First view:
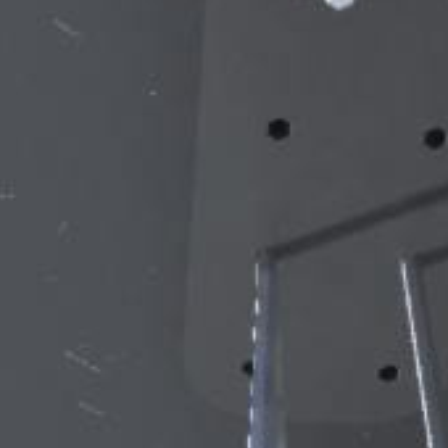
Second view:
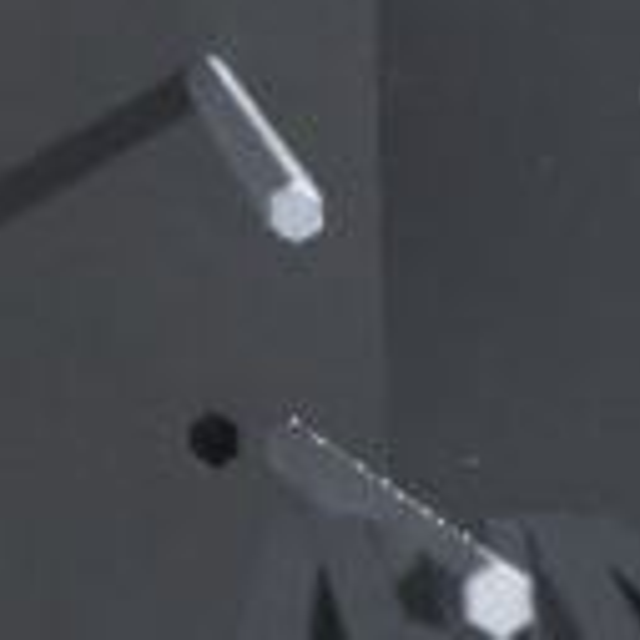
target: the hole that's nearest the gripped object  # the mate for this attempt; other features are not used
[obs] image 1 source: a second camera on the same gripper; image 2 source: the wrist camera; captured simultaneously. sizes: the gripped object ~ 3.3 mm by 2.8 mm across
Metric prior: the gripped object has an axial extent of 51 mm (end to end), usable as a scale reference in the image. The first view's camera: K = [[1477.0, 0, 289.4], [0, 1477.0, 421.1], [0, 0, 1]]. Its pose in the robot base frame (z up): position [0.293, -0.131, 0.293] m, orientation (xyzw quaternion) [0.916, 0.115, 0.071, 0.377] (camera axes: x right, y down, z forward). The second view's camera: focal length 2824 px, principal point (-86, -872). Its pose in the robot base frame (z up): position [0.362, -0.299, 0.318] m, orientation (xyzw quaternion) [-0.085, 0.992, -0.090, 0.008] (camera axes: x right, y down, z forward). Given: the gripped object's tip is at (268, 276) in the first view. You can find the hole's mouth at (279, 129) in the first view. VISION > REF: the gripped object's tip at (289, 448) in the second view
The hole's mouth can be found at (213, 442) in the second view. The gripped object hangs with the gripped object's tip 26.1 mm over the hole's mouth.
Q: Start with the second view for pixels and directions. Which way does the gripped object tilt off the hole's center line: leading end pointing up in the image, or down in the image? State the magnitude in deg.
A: Down, 8 degrees
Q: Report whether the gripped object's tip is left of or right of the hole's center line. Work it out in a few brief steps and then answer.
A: Leading end at (289, 448), hole at (213, 442)
Gap along the axis ≈ 26.1 mm
Pushed straight in, it lands at (240, 342)
Its miss has a component of 28.8 px right
Scale that way ≈ 14.42 px/mm
Offset = 28.8 / 14.42 = 2.0 mm
So: Right
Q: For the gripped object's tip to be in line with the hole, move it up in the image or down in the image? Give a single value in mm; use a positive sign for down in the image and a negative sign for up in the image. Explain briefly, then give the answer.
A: Leading end at (289, 448), hole at (213, 442)
Gap along the axis ≈ 26.1 mm
Pushed straight in, it lands at (240, 342)
Its miss has a component of 99.5 px up in the image
Scale that way ≈ 15.34 px/mm
Offset = 99.5 / 15.34 = 6.5 mm
So: 6.5
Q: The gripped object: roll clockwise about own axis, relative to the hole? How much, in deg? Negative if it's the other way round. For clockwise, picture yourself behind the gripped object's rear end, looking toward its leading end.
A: 0
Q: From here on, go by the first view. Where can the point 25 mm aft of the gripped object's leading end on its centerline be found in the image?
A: (261, 421)
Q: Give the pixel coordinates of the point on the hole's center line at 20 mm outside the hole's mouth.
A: (285, 212)
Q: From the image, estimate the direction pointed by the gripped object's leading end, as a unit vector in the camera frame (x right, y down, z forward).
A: [0.02, -0.80, 0.61]
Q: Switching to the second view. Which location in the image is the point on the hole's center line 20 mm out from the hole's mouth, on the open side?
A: (246, 531)
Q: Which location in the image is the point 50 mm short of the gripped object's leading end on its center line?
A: (492, 597)
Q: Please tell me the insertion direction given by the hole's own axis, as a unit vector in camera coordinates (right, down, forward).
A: [0.00, 0.18, 0.98]
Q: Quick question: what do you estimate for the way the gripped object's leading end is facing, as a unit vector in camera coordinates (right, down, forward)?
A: [-0.05, 0.31, 0.95]
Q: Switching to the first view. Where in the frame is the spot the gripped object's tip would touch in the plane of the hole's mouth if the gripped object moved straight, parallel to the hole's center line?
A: (262, 165)
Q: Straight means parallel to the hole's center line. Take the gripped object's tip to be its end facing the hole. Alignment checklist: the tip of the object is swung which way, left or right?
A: right
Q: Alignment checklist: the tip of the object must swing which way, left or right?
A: left
